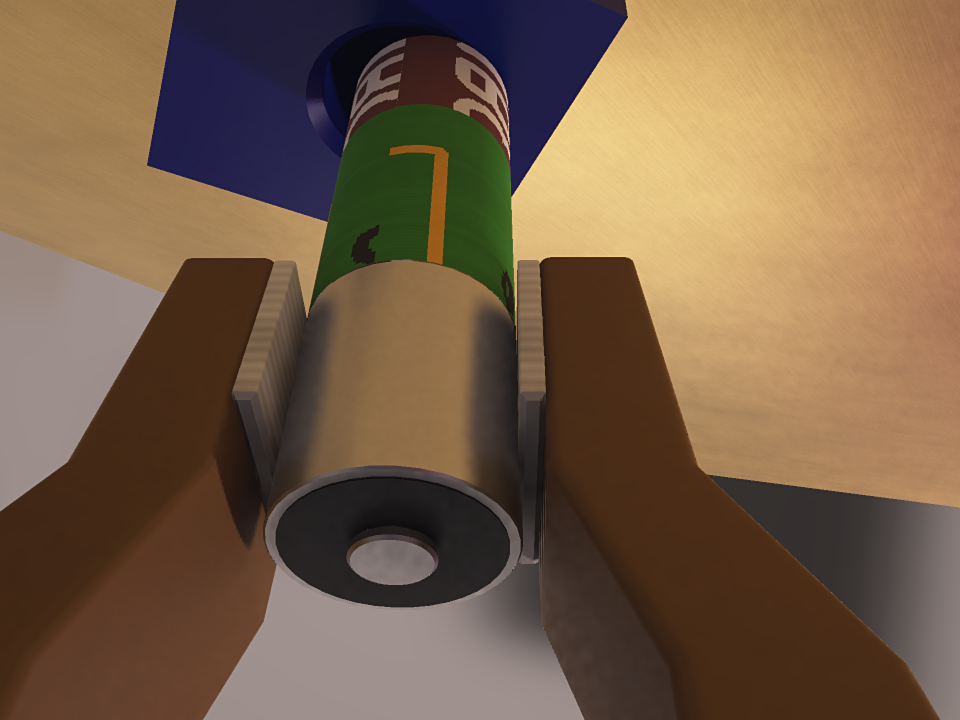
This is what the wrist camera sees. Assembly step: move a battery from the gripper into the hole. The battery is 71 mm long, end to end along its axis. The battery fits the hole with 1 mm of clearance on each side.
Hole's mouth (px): (403, 108)
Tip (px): (431, 108)
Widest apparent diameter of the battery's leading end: 153 px
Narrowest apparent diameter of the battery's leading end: 137 px
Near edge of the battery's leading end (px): (439, 34)
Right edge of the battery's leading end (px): (507, 117)
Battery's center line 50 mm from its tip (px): (408, 370)
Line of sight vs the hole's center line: 38 degrees
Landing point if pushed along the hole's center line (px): (432, 100)
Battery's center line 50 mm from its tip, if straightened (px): (407, 416)
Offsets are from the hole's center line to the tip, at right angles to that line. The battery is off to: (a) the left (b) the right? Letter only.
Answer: b
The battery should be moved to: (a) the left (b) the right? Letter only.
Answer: a
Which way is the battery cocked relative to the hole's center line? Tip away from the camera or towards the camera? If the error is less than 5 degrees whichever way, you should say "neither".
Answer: Away
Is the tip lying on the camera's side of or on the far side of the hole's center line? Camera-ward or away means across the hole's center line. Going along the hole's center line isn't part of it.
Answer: Camera's side
